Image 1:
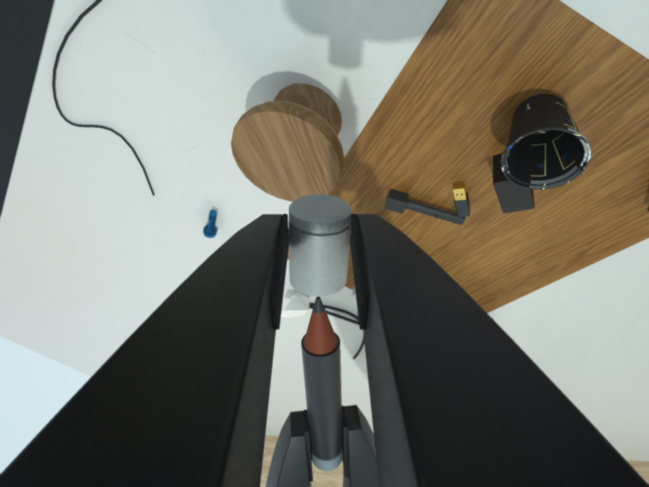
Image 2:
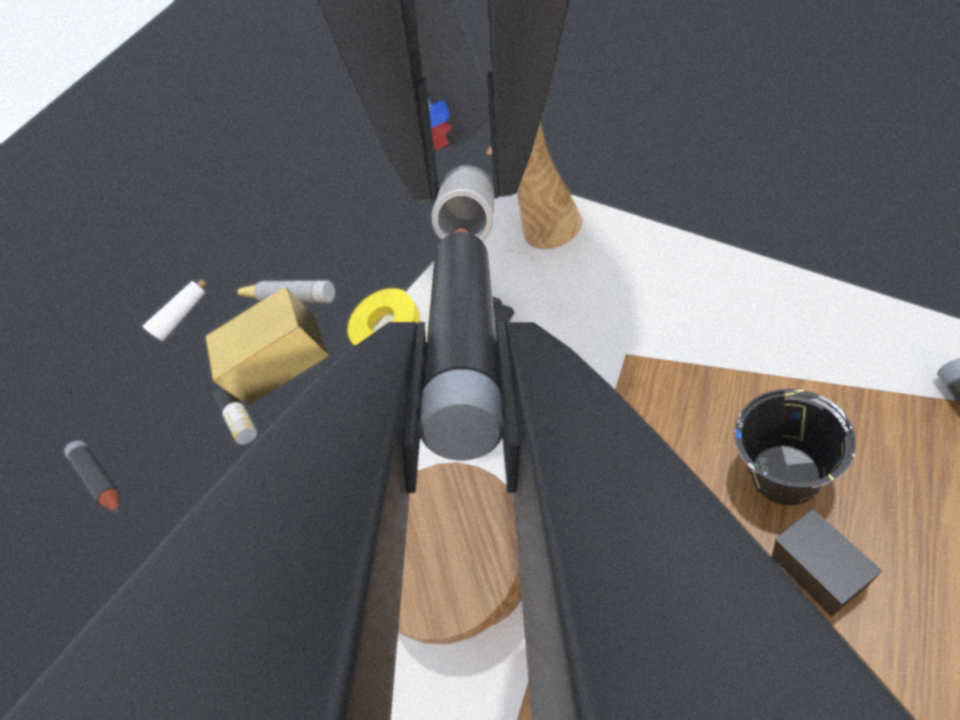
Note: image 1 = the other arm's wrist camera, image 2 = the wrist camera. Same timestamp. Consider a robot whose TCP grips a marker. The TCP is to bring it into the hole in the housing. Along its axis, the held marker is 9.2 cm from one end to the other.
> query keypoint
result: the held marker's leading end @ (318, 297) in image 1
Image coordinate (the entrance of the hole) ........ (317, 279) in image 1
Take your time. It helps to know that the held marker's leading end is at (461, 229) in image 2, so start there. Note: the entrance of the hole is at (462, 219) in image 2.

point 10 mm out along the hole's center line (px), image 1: (317, 303)
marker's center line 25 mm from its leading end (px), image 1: (321, 350)
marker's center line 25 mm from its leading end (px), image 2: (461, 264)
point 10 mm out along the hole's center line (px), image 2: (459, 232)
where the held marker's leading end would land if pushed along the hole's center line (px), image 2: (463, 220)
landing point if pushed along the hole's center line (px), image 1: (318, 279)
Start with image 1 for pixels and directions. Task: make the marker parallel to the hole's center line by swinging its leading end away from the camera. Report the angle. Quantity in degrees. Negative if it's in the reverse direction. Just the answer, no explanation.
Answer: +1
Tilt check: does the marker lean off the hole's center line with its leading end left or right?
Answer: left
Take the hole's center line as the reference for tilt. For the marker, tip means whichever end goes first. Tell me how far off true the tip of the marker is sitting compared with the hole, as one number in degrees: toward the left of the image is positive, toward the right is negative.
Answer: 4°
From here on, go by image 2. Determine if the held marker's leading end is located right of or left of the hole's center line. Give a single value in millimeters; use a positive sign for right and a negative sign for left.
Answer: +0.3
